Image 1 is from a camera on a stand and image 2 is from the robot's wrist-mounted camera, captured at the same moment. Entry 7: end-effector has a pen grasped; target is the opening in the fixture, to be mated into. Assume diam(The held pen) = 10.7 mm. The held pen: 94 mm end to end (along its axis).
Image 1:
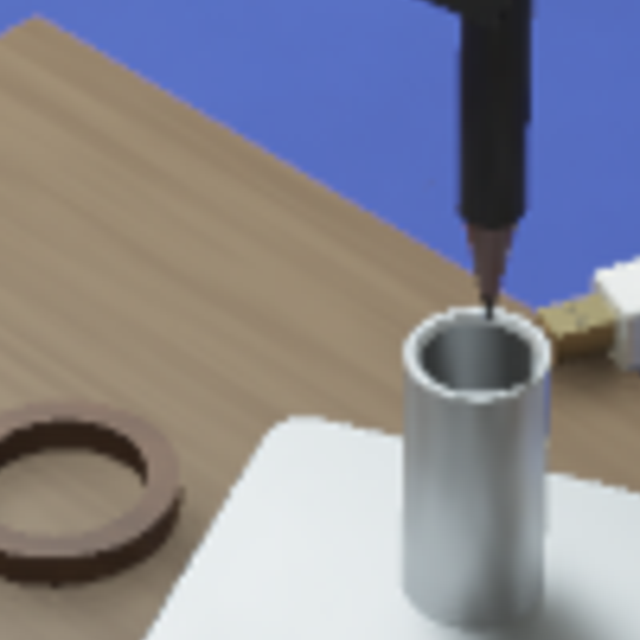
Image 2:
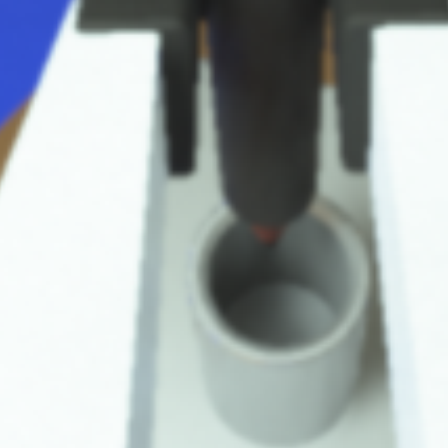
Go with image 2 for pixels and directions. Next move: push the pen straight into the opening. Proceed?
Yes. It's lined up and straight, so push it straight in.
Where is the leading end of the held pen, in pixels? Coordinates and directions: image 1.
(488, 317)
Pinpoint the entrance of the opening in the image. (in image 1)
(477, 353)
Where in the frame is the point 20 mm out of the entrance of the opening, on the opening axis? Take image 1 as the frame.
(480, 248)
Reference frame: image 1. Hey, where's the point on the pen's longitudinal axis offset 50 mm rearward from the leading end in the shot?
(495, 47)
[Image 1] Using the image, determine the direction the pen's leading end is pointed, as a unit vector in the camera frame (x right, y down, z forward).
[-0.03, 0.87, 0.49]
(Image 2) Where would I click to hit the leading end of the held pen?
(270, 243)
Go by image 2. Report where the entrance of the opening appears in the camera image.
(278, 271)
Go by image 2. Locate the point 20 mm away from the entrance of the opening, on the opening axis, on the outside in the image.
(278, 215)
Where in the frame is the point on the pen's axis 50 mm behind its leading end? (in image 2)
(266, 65)
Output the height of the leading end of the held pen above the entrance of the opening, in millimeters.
6 mm
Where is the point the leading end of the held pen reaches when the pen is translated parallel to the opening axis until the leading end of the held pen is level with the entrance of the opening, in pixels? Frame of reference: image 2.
(271, 259)
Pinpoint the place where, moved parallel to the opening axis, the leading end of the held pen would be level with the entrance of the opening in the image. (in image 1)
(487, 349)
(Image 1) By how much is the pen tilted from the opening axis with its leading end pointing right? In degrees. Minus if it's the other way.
0
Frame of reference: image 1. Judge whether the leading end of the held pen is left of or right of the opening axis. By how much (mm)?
Right, 2 mm
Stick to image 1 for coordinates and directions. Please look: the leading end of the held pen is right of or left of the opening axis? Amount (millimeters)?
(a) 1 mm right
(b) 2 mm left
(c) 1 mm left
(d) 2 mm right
d
